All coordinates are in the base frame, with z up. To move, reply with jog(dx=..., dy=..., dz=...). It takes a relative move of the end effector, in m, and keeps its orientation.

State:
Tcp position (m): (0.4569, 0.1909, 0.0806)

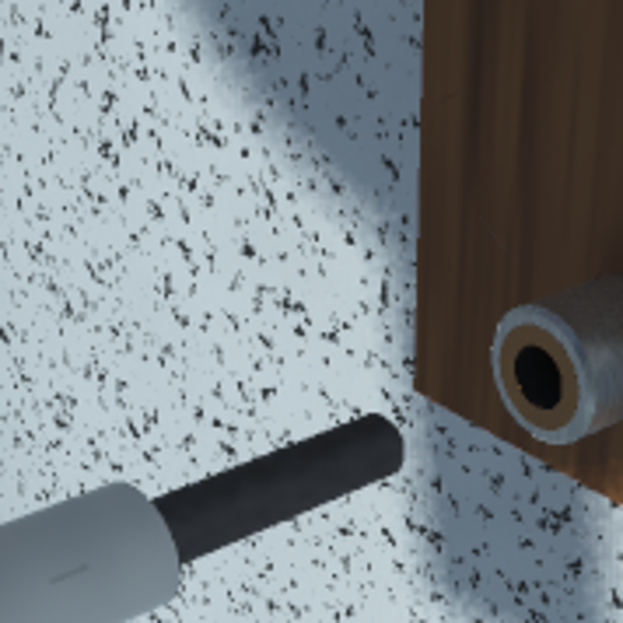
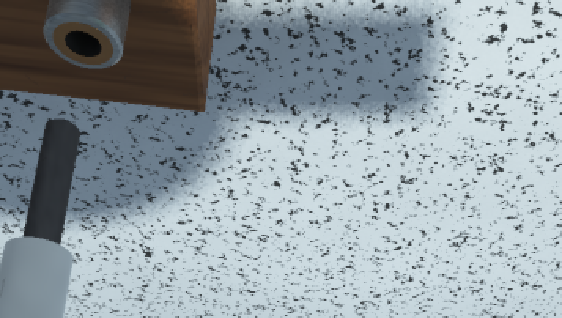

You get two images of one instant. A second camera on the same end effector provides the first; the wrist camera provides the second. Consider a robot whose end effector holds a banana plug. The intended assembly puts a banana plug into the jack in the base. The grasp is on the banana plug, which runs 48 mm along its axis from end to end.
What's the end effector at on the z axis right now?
0.0806
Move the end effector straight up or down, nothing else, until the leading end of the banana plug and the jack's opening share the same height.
jog(dx=0.0000, dy=0.0000, dz=-0.0137)
